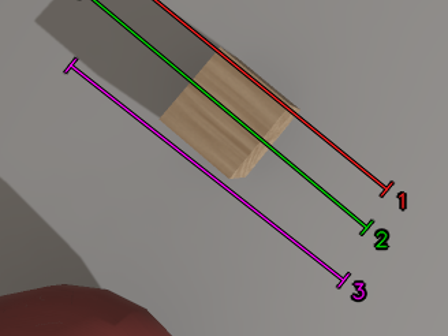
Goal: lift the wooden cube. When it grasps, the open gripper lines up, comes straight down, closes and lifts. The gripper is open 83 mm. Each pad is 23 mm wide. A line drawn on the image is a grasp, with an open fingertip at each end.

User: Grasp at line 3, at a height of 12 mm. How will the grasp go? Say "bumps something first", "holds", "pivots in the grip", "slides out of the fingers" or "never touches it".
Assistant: holds
